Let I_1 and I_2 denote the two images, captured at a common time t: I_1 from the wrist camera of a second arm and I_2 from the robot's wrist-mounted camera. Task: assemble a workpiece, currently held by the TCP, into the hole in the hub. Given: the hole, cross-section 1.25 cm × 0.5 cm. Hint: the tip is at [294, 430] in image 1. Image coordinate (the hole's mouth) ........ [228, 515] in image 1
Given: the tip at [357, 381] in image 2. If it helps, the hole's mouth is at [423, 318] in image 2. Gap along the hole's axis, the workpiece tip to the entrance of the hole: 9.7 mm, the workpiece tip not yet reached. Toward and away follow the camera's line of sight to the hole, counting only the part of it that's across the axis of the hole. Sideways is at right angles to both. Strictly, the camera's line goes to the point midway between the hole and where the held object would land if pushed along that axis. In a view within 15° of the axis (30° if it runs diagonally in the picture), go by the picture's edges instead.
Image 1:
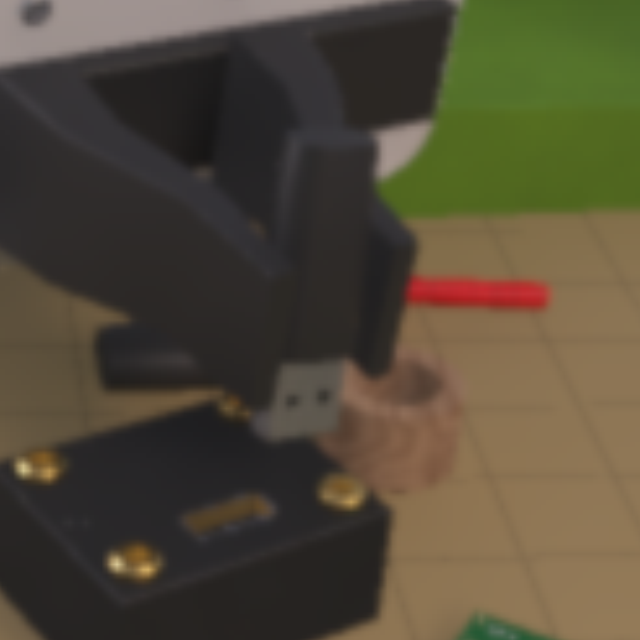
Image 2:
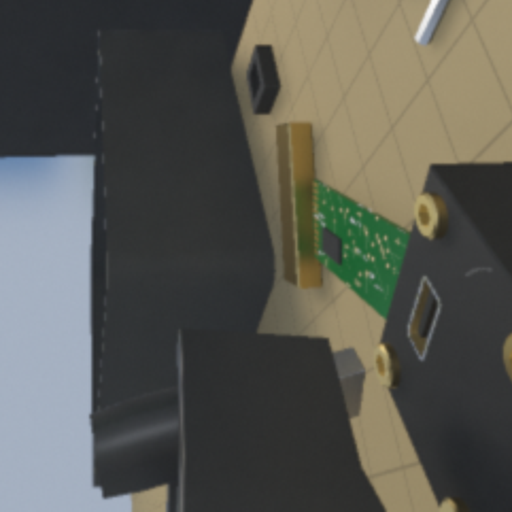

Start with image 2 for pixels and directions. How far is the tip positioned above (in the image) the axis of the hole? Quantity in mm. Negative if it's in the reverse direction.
-8.4

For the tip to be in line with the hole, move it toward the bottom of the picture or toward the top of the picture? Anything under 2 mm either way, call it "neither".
up

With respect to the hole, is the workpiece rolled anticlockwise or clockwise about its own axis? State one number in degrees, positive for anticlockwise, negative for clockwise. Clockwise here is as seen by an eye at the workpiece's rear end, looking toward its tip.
-2

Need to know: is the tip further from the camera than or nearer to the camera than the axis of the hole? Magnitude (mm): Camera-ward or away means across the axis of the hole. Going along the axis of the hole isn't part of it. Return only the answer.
further, 8.1 mm

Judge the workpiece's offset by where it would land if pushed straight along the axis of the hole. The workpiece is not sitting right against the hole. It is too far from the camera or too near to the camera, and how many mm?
Too far from the camera, by 8.1 mm.

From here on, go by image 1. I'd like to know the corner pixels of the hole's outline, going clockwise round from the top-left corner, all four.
[180, 518], [255, 494], [275, 512], [200, 537]

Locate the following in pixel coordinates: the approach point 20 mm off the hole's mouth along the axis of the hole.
[240, 394]

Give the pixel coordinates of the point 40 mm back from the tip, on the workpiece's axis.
[330, 158]

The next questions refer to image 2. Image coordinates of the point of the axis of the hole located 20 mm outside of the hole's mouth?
[302, 325]

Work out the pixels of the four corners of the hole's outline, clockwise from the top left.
[425, 277], [439, 303], [421, 359], [408, 332]

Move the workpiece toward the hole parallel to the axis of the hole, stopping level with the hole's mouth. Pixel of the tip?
[413, 377]

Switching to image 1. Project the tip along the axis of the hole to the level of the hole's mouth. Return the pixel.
[287, 486]
